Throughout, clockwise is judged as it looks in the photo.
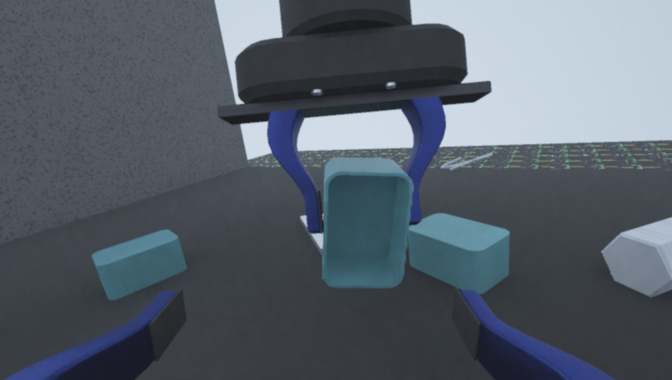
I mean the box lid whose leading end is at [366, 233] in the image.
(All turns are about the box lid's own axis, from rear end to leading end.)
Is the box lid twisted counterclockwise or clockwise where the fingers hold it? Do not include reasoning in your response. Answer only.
Clockwise
